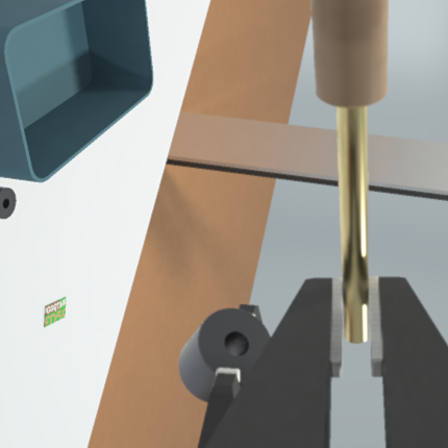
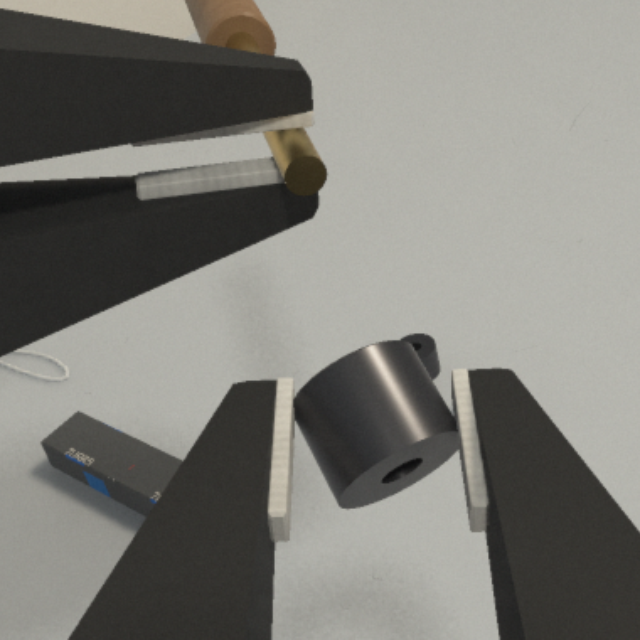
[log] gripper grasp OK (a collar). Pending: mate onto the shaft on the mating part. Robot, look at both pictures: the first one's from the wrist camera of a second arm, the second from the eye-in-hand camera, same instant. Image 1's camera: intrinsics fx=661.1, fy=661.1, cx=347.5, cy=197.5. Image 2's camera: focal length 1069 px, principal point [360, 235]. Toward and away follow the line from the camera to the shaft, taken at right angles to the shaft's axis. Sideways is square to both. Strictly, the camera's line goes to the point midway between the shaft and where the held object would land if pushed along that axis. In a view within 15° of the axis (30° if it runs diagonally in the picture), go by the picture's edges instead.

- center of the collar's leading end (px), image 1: [236, 343]
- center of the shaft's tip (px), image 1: [356, 334]
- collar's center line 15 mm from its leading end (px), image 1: [216, 365]
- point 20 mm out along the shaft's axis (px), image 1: [357, 388]
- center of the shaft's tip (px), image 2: [305, 175]
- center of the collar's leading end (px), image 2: [352, 379]
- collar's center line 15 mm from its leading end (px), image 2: [399, 465]
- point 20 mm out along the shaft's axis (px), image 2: [336, 236]
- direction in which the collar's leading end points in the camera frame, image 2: [-0.46, -0.77, 0.44]
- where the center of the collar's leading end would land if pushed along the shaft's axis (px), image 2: [342, 356]
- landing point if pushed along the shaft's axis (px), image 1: [233, 325]

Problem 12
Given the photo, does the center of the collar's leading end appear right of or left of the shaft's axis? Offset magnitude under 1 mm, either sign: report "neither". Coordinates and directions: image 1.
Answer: left

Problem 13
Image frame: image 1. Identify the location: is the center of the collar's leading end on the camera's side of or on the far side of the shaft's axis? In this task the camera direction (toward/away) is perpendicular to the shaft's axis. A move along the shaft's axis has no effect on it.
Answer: far side

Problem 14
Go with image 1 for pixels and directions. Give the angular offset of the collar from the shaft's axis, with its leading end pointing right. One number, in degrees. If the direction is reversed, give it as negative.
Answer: 28

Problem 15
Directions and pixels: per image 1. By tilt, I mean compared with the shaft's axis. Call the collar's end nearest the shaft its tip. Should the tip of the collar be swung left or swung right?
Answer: It should be swung left.

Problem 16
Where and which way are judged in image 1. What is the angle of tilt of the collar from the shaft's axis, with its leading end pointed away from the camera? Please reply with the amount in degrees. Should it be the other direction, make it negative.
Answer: -21

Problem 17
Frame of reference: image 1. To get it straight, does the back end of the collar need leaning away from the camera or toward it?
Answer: Toward the camera

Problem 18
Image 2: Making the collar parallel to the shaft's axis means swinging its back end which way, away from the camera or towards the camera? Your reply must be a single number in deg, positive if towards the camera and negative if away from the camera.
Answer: 34

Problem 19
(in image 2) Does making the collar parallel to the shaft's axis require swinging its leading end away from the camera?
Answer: yes

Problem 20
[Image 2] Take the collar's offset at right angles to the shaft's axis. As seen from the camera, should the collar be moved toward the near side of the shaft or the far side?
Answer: near

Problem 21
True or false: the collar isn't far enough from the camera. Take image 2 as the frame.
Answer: False
